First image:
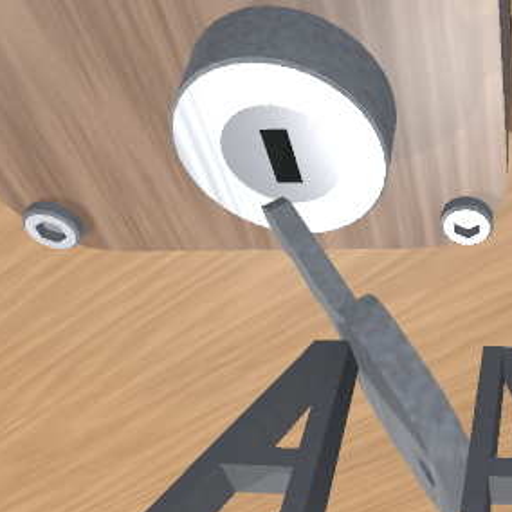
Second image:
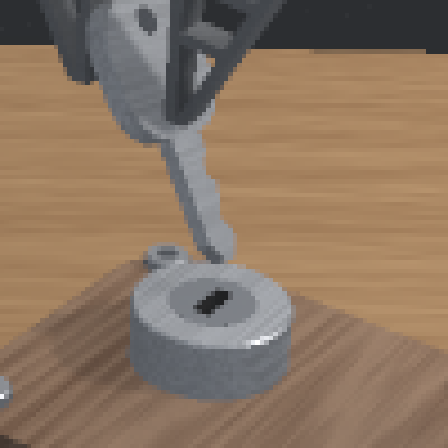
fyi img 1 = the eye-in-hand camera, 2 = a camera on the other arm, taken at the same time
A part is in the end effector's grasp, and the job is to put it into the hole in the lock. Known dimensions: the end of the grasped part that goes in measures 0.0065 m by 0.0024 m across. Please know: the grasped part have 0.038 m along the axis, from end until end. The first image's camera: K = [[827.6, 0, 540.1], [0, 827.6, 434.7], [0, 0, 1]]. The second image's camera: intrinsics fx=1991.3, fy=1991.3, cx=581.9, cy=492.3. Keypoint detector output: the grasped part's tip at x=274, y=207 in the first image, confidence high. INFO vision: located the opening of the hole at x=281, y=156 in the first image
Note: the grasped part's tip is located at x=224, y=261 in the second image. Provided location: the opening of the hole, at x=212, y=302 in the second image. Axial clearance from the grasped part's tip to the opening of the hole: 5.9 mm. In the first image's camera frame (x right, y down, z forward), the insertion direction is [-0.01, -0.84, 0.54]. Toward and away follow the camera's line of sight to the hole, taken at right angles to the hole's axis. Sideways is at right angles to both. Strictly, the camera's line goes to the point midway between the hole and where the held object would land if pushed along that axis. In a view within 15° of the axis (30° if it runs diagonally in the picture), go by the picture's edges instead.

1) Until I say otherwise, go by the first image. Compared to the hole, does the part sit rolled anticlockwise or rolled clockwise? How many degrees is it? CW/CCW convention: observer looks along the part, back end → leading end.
0°
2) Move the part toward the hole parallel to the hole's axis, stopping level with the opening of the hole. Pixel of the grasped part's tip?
x=283, y=170
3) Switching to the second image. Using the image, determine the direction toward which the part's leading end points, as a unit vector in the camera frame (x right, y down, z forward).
[0.30, 0.92, 0.25]
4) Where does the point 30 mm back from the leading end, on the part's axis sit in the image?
x=148, y=52
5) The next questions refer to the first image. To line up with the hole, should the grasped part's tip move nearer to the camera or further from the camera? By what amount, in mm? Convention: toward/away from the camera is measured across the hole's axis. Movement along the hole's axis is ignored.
nearer, 1.7 mm
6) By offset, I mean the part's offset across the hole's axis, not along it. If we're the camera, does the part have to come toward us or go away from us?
toward us
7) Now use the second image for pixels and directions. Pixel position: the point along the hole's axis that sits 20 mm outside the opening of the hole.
x=221, y=177
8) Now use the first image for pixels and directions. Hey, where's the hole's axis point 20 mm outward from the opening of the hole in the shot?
x=246, y=296
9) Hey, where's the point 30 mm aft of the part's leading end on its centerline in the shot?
x=418, y=424
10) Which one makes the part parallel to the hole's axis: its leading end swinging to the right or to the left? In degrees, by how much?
right, 34°
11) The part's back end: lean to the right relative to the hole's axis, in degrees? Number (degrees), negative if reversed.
34
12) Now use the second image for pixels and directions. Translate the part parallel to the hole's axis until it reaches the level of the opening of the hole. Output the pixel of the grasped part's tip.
x=221, y=297
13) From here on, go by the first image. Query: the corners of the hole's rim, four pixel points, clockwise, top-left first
x=258, y=129, x=286, y=128, x=303, y=182, x=277, y=182
